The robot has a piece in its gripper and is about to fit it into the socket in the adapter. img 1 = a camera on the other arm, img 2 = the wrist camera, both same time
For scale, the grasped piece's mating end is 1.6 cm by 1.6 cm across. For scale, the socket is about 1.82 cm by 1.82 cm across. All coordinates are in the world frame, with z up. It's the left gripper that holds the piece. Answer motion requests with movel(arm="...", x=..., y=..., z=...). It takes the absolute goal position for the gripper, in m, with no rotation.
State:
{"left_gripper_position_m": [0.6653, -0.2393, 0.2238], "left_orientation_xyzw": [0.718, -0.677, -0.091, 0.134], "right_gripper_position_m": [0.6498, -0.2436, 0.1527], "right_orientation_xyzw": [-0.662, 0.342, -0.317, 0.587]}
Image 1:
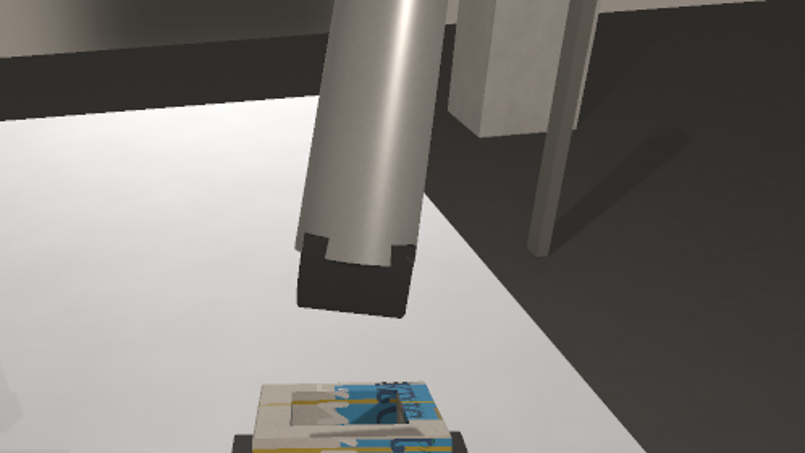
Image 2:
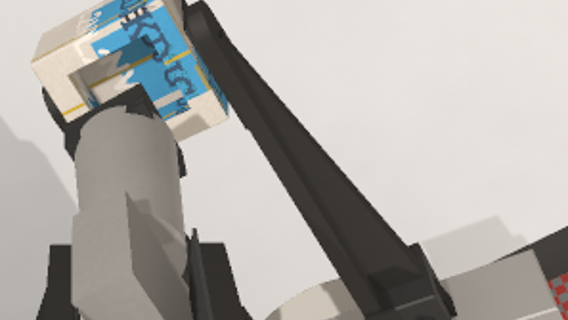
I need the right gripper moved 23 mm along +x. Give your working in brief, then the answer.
Now at [0.6498, -0.2436, 0.1527]
Move by [0.0230, 0.0000, 0.0000]
x: 0.6498 + 0.0230 = 0.6728
y: -0.2436 + 0.0000 = -0.2436
z: 0.1527 + 0.0000 = 0.1527
Answer: movel(arm="right", x=0.6728, y=-0.2436, z=0.1527)
